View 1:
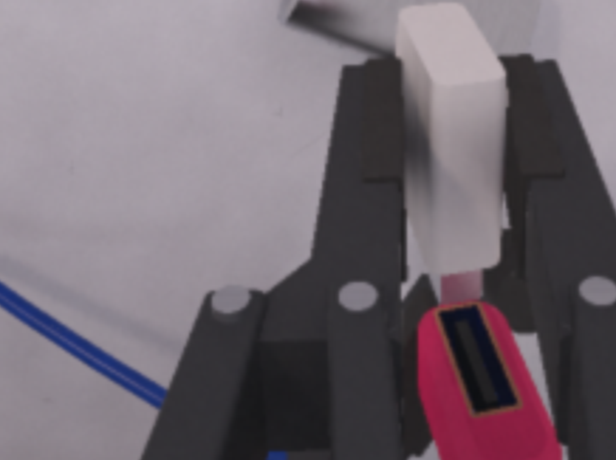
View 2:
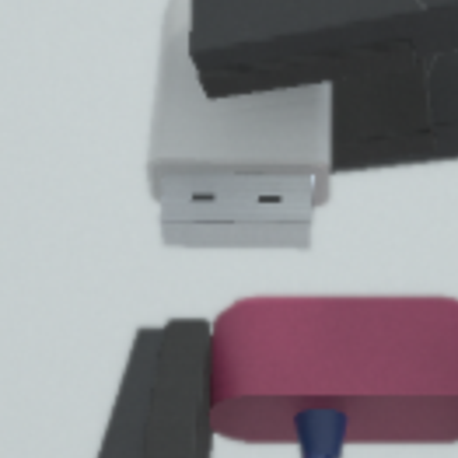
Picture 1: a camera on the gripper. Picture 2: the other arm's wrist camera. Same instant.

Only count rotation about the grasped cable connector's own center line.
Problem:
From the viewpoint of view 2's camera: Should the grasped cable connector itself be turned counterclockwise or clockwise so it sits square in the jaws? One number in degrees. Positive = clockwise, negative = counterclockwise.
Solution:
-13
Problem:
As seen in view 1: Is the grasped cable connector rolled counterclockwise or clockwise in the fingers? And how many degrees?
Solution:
13° counterclockwise
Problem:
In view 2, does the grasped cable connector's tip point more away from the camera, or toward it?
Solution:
toward
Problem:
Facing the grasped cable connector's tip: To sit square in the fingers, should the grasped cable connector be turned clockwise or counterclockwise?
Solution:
counterclockwise
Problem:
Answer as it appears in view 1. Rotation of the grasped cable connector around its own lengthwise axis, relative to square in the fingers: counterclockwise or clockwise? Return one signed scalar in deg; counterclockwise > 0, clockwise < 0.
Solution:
13
